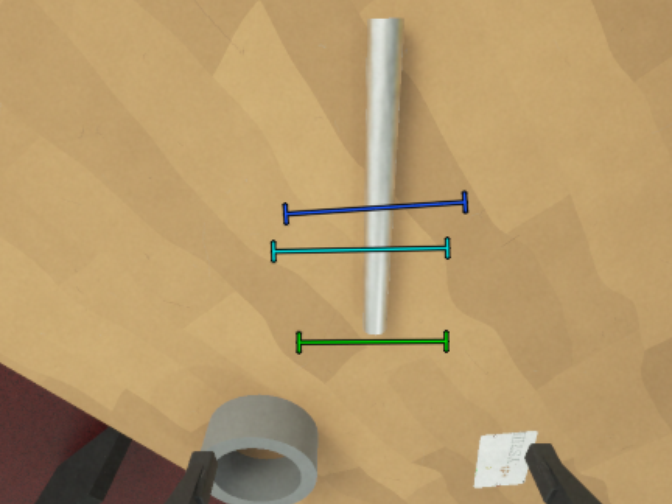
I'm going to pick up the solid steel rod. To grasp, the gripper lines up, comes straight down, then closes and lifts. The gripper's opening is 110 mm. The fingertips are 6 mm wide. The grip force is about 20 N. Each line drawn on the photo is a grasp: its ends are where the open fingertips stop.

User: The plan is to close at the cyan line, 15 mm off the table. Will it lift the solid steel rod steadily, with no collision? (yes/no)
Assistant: no
